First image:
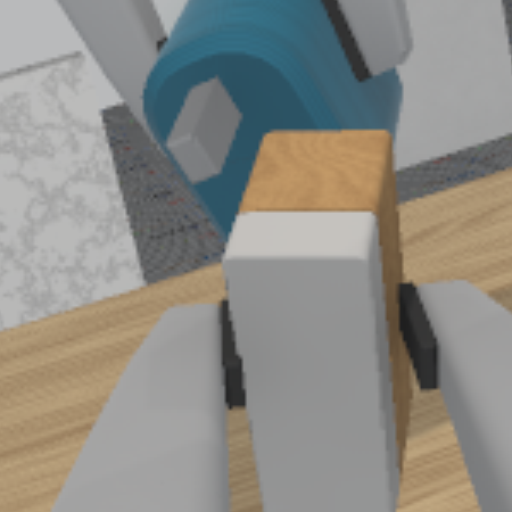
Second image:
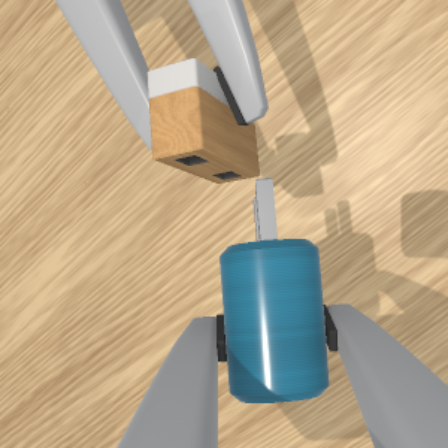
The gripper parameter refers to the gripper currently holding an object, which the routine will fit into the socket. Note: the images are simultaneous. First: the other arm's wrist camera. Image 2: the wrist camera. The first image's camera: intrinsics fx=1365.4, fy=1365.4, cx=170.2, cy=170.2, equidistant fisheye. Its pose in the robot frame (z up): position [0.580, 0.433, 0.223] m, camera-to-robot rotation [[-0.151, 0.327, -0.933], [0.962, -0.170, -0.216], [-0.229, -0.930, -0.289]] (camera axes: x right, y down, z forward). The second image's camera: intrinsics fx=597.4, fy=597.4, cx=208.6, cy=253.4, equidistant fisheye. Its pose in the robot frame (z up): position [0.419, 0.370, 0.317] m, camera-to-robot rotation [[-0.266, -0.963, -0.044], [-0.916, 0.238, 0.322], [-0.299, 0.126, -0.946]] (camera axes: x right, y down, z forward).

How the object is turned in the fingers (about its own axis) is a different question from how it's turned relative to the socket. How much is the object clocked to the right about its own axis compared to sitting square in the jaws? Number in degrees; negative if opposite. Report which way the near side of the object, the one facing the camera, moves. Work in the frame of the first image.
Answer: 0
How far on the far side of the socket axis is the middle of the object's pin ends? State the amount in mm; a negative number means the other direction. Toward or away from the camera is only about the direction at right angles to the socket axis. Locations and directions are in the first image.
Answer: 4
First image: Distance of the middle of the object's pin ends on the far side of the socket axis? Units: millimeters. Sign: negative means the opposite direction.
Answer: 4
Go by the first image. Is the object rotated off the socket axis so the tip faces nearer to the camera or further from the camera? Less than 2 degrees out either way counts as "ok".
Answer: ok
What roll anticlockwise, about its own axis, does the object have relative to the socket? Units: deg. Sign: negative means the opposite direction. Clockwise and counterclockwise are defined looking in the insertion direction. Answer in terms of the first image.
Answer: -23
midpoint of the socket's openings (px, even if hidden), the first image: [342, 273]
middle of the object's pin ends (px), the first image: [237, 230]
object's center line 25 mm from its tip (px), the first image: [272, 129]
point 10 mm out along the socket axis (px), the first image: [352, 225]
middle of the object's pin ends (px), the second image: [261, 190]
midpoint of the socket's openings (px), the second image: [210, 168]
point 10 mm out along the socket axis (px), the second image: [214, 204]
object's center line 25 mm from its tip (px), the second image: [270, 286]
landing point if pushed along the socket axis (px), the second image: [258, 158]
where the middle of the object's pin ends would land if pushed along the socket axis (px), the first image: [224, 270]
